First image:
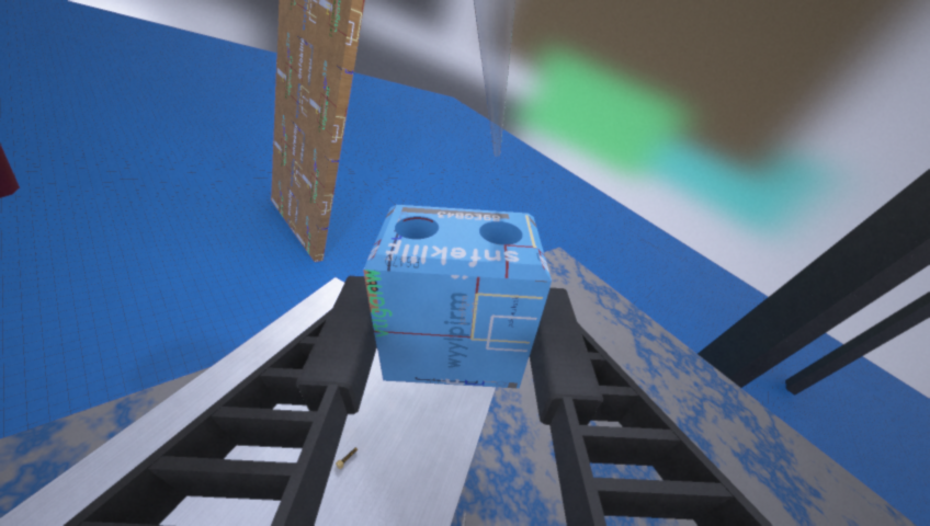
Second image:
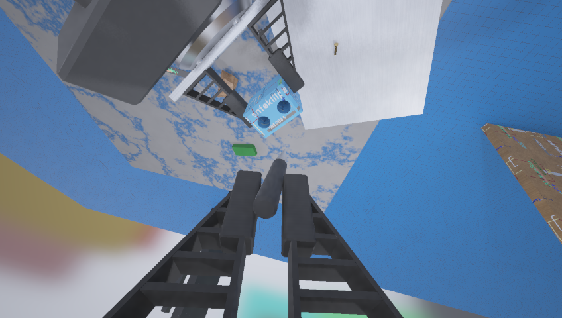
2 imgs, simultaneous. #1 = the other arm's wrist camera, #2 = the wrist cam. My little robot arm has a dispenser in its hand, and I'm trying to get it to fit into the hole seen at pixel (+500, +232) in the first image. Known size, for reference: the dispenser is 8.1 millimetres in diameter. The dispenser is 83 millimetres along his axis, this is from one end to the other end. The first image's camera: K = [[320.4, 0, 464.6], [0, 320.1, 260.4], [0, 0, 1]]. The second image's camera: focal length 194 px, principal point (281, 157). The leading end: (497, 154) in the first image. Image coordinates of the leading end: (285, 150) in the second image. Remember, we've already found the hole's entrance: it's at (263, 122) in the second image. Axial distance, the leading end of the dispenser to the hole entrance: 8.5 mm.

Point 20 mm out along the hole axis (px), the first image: (515, 137)
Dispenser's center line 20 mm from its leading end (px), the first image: (495, 74)
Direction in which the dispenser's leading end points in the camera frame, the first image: [0.10, 0.55, 0.83]
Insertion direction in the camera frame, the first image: [-0.06, 0.79, 0.61]
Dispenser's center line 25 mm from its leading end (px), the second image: (281, 159)
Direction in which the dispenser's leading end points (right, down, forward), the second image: [0.10, -0.26, 0.96]
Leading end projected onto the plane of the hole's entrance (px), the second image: (284, 144)
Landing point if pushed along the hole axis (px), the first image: (493, 185)

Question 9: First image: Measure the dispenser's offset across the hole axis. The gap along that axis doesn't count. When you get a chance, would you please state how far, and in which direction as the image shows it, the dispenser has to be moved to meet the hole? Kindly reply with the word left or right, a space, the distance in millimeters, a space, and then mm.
right 3.3 mm

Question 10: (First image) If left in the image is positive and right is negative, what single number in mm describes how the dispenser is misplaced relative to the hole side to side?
+3.3 mm

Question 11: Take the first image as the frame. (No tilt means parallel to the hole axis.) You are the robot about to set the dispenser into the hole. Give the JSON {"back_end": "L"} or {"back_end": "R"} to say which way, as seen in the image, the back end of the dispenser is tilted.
{"back_end": "L"}

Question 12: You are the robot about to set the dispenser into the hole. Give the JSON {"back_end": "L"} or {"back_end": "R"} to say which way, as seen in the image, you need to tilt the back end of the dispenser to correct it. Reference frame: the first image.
{"back_end": "R"}

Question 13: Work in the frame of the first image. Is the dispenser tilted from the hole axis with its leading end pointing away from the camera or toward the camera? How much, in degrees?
20 degrees away

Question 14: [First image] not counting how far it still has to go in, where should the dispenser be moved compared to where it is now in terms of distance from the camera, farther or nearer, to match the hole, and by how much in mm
nearer, 23.4 mm

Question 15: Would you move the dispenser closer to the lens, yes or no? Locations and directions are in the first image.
Yes
